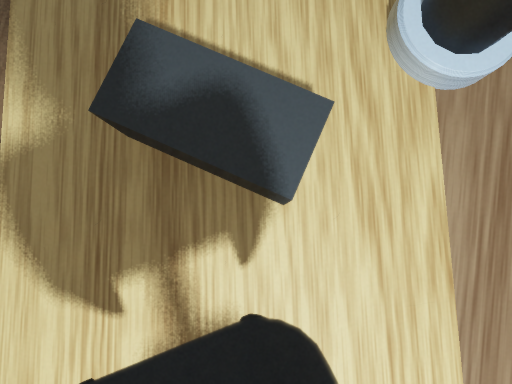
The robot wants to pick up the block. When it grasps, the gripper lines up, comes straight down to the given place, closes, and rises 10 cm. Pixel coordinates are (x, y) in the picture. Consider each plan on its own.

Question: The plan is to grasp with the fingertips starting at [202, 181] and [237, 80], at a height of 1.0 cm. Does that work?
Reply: Yes.

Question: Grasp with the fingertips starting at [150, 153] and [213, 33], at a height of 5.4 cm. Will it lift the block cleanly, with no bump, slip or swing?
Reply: No.

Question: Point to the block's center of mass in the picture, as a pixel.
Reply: [217, 121]

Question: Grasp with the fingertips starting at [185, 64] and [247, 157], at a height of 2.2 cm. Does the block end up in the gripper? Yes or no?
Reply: No

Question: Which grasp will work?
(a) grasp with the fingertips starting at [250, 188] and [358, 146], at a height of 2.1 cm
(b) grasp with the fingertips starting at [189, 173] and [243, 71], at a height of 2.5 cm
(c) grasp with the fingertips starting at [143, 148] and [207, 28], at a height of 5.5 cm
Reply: (b)
